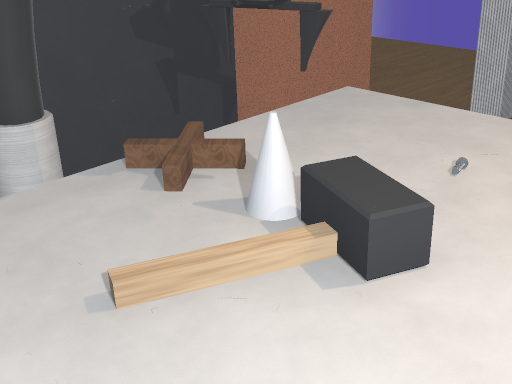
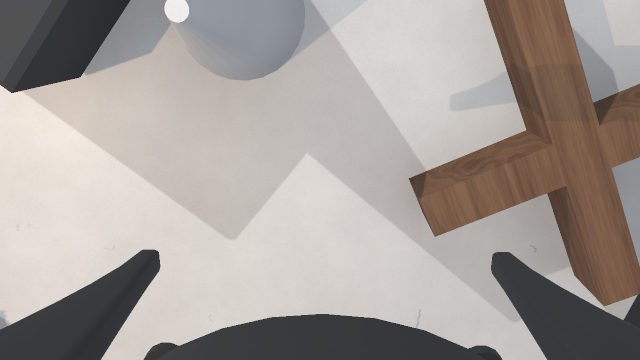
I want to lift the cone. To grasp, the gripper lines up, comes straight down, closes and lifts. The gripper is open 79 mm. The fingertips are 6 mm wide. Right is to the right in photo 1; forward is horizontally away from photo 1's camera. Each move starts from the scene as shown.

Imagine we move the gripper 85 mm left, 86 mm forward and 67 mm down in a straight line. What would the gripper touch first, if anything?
Nothing

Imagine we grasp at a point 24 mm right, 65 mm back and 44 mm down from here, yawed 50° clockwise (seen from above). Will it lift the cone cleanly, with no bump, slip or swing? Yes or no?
No

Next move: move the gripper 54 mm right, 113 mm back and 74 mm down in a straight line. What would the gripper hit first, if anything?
The cone

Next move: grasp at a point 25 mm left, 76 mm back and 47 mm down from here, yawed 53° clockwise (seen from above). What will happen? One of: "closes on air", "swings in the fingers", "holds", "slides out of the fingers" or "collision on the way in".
closes on air

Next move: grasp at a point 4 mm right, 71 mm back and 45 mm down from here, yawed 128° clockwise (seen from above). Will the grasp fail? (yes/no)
no

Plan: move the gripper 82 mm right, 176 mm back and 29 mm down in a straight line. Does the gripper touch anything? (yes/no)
no

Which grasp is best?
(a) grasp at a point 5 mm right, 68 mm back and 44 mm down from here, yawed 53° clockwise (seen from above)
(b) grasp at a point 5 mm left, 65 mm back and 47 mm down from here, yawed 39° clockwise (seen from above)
(a)

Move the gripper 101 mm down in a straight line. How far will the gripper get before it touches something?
All the way
